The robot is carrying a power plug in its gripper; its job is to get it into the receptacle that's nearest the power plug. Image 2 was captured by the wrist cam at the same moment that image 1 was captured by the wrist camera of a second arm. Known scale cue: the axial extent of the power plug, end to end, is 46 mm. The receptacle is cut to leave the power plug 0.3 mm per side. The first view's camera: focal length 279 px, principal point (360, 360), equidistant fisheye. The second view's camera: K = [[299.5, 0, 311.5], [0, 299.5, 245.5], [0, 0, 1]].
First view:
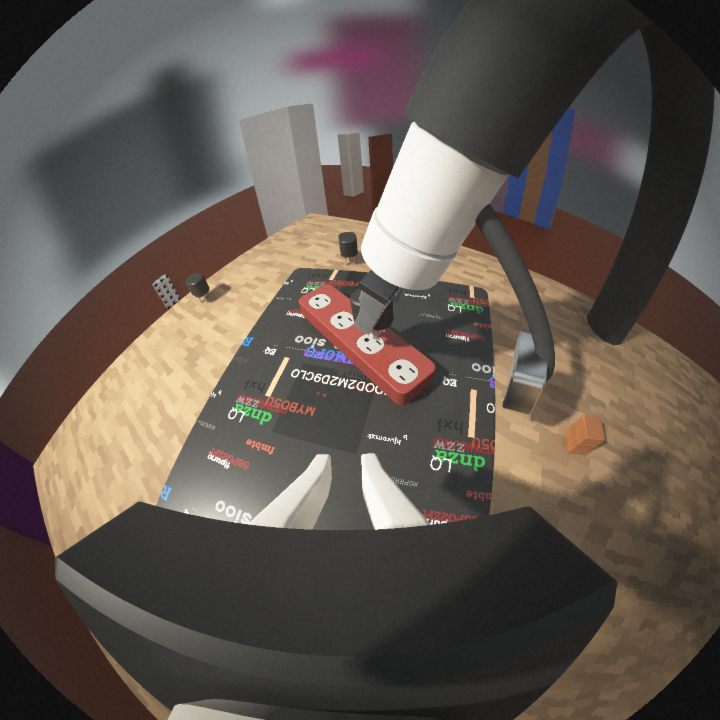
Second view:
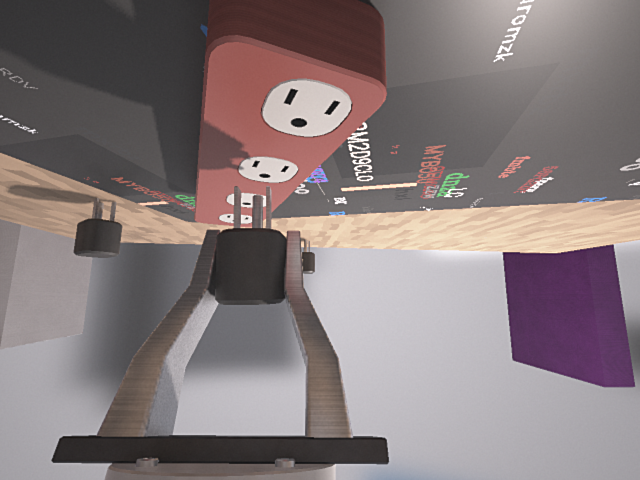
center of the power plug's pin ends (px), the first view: (374, 333)
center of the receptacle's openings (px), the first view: (370, 343)
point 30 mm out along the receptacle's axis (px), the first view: (369, 321)
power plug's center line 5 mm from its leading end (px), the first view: (374, 330)
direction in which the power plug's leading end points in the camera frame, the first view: [0.11, 0.62, 0.77]
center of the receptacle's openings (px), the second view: (267, 171)
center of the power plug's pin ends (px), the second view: (255, 191)
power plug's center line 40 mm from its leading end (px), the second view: (254, 286)
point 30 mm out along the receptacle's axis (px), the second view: (265, 237)
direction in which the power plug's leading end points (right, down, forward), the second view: [-0.01, -0.99, 0.13]
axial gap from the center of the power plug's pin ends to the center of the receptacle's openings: 11 mm
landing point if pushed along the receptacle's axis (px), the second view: (256, 168)
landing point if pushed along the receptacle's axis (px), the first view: (375, 341)
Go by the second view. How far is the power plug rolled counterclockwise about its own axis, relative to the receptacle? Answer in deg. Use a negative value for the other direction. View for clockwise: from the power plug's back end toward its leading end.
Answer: 21
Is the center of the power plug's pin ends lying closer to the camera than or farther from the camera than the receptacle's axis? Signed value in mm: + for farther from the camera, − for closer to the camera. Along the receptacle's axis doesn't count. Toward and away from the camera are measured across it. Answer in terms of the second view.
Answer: -2
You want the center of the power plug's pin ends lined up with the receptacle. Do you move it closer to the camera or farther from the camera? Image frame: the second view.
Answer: farther
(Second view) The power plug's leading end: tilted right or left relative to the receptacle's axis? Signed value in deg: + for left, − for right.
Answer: 2
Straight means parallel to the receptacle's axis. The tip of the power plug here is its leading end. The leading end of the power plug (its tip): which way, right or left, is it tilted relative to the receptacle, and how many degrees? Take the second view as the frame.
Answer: Left, 2°
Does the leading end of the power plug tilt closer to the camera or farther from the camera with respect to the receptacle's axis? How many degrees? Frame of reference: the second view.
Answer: closer, 2 degrees
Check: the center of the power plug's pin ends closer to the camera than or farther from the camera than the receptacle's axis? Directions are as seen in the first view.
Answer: farther
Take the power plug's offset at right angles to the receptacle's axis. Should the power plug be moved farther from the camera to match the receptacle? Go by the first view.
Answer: No
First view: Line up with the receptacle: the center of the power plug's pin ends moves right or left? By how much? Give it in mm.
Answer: left, 5 mm
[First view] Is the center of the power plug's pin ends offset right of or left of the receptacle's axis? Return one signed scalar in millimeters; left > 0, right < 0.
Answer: -5
